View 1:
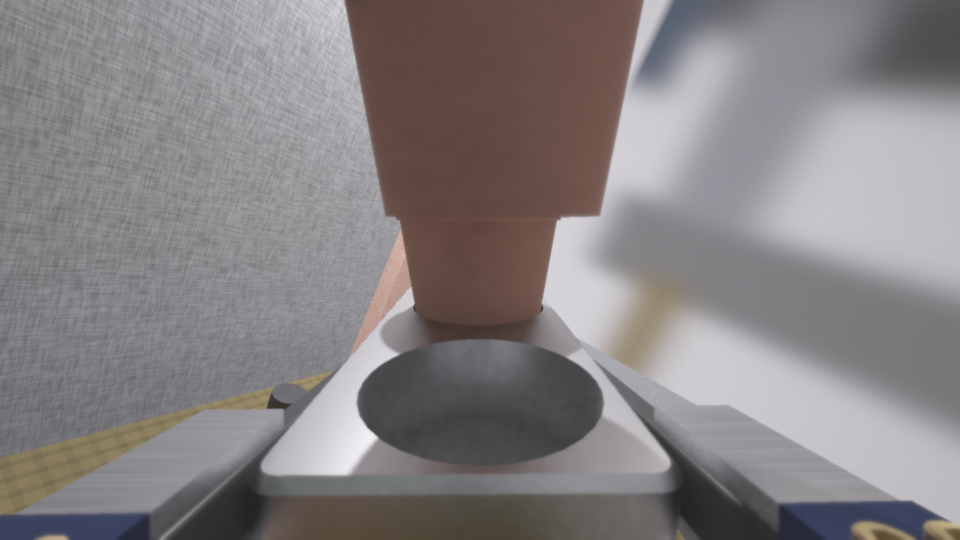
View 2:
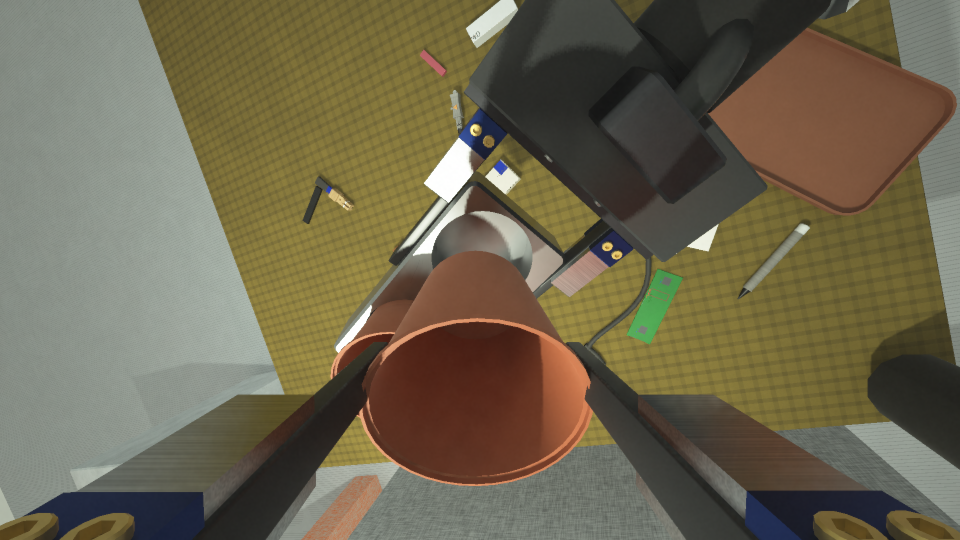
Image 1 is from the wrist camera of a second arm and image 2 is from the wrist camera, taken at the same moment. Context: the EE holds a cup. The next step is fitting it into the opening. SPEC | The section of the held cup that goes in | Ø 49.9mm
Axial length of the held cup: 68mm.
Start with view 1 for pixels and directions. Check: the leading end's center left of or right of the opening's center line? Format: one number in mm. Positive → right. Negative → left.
3

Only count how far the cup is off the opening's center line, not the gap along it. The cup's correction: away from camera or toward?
Toward the camera.

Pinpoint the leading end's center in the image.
[491, 215]

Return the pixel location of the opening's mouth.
[480, 381]

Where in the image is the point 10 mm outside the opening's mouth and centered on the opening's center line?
[480, 344]

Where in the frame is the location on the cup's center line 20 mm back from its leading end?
[491, 128]

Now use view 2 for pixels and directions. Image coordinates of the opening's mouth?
[482, 260]

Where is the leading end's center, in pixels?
[475, 298]

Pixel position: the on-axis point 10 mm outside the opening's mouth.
[482, 267]

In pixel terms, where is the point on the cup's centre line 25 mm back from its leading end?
[475, 329]

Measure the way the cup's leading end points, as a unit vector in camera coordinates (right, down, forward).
[-0.02, -0.45, 0.89]

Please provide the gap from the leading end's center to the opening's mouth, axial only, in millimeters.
42

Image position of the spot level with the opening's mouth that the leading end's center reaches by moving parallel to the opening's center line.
[475, 260]

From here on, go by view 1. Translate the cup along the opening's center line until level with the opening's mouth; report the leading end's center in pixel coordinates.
[490, 376]

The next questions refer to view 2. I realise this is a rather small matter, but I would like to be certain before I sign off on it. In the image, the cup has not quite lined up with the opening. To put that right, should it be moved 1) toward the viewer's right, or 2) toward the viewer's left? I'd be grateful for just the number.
1

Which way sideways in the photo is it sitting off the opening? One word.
left
